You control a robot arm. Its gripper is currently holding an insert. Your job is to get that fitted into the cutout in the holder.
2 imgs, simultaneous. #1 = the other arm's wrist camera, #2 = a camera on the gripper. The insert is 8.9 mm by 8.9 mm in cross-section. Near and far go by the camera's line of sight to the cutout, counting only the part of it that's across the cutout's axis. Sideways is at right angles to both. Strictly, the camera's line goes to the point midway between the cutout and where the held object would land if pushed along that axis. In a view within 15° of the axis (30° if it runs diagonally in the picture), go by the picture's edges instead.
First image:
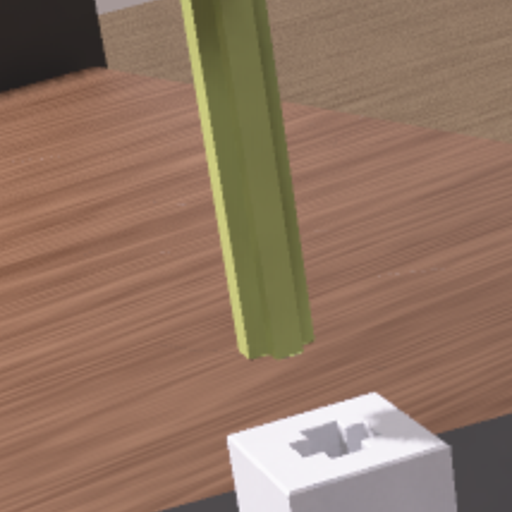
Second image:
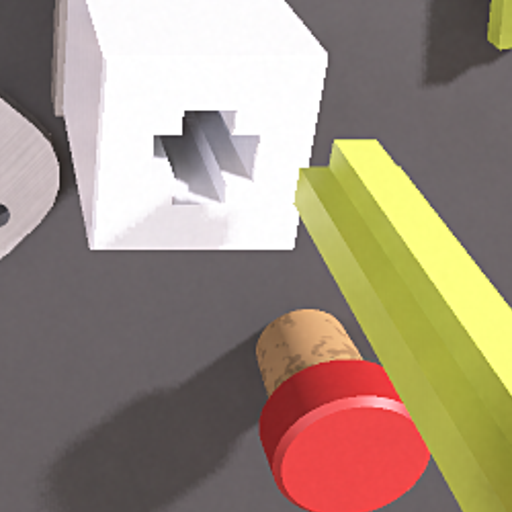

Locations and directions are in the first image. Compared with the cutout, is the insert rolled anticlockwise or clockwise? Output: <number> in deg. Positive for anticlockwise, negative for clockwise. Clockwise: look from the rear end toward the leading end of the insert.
0
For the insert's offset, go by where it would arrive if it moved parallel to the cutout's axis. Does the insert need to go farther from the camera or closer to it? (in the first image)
Closer to the camera, by 9.6 mm.
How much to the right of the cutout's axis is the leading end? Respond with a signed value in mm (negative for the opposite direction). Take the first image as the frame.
-5.5
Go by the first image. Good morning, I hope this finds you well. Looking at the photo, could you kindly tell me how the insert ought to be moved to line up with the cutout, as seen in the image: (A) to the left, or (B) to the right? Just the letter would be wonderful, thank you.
B
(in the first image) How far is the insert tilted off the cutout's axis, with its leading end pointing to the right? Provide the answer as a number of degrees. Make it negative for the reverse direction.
0
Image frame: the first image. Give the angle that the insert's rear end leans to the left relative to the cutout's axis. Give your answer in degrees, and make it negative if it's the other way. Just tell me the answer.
0
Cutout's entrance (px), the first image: [334, 439]
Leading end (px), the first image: [277, 347]
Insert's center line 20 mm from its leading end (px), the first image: [253, 193]
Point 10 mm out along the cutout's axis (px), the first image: [324, 364]
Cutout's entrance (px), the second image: [203, 159]
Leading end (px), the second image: [344, 184]
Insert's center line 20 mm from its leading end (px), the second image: [423, 302]
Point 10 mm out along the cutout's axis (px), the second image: [223, 206]
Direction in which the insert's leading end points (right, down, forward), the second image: [0.00, -0.53, 0.85]
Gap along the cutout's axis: 9.4 mm
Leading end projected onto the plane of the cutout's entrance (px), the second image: [316, 140]
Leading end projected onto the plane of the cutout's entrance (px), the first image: [287, 415]
